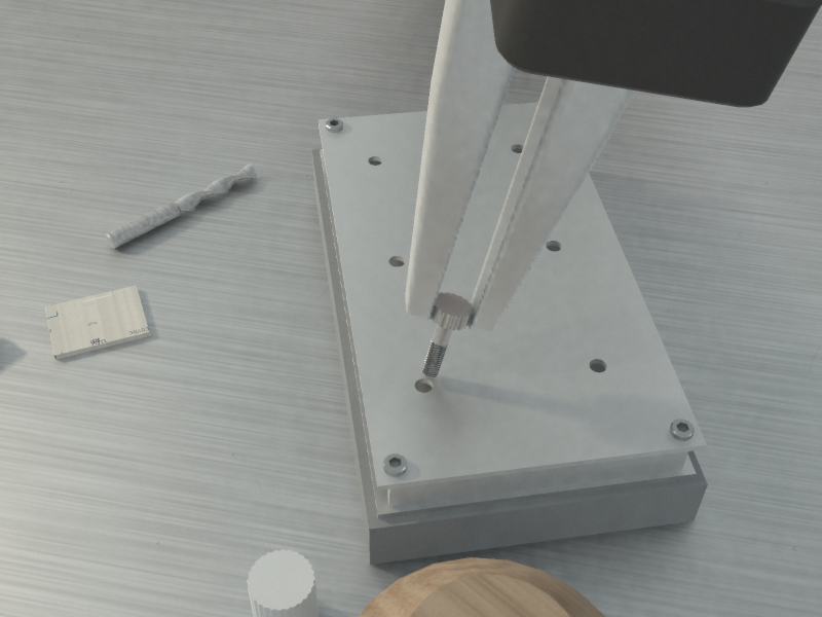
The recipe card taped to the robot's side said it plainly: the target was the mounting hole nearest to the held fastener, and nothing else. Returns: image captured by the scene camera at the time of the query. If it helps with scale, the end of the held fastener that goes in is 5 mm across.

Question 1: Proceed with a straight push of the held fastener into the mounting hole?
Not yet. Tilt the held fastener's rear end 13° left and 14° towards the camera, pivoting on its tip. Move the held fastener 1 mm left and 3 mm towards the camera. Then guide it straight in.
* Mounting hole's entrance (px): (423, 385)
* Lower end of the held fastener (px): (429, 373)
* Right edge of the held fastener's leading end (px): (437, 375)
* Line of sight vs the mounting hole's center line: 39°
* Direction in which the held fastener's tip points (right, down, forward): [-0.26, 0.82, 0.52]
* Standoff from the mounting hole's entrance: 2 mm
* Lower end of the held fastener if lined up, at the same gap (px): (424, 380)
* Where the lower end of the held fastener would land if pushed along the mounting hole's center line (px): (429, 378)
